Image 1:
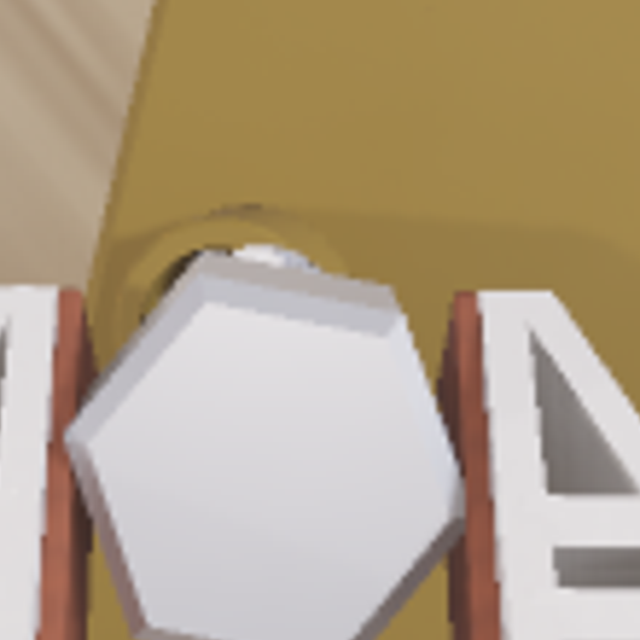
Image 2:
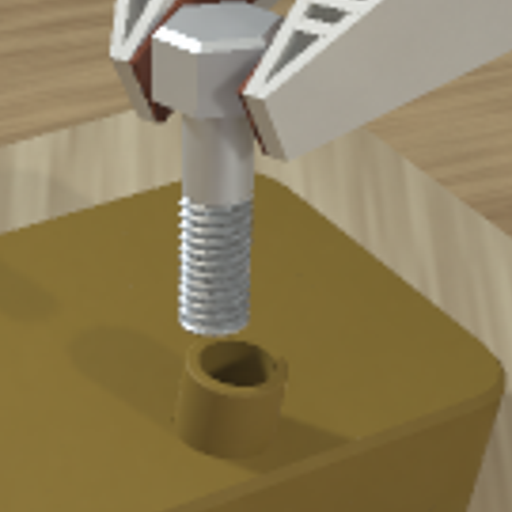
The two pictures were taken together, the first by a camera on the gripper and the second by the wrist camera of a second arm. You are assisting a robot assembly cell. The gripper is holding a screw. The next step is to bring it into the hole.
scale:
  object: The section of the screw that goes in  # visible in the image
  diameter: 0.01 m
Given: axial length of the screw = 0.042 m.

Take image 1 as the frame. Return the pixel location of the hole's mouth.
x=220, y=332
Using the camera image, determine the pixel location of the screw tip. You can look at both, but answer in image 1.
x=267, y=324
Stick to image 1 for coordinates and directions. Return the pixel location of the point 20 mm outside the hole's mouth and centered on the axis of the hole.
x=145, y=381
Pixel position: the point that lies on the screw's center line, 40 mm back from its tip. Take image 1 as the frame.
x=267, y=468
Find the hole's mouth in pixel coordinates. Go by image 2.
x=237, y=363
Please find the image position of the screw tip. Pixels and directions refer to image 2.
x=214, y=321
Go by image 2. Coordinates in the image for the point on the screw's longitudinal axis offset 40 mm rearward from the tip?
x=220, y=40
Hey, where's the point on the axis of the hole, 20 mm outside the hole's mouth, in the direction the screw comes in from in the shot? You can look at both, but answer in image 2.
x=261, y=241
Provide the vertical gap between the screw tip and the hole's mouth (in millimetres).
5.4 mm
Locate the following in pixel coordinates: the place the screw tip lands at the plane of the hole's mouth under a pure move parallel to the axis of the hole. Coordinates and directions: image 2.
x=208, y=353
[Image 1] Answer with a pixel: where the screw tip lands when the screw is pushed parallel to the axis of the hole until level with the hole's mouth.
x=283, y=313
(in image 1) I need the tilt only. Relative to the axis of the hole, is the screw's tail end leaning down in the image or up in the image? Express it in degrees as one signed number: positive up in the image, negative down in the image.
-1
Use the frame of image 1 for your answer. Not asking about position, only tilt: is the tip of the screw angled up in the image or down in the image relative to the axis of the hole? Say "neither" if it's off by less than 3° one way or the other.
neither
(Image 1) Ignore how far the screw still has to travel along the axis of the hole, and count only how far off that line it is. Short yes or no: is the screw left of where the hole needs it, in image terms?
No
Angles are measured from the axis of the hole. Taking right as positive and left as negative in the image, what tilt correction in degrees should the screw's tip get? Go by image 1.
11°
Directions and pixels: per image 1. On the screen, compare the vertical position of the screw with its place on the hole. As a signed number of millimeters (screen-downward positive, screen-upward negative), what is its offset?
-1.4 mm
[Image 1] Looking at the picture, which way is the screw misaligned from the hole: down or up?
Up
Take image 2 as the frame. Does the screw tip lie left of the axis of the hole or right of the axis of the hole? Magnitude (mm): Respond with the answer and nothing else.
left, 4.3 mm
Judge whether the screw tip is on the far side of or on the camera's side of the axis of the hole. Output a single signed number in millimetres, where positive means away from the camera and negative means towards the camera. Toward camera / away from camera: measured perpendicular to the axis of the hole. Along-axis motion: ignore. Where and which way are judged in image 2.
1.2
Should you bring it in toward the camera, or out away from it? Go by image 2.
In toward the camera
